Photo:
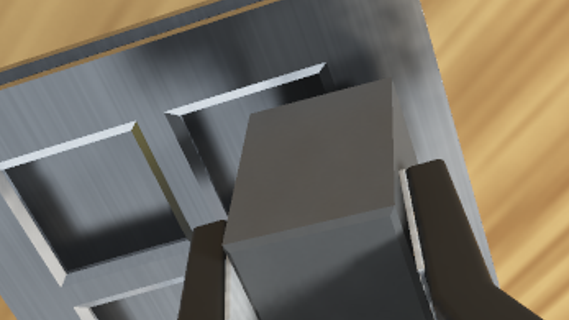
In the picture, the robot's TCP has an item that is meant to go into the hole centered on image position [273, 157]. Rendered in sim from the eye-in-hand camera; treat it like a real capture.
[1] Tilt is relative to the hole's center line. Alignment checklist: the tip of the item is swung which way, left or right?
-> right
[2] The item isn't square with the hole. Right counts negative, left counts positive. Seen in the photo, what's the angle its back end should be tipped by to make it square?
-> -4°
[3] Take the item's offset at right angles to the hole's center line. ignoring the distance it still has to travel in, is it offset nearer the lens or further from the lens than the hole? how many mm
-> nearer the lens, 3 mm
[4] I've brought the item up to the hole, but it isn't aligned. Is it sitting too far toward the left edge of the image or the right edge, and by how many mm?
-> The right edge, 11 mm
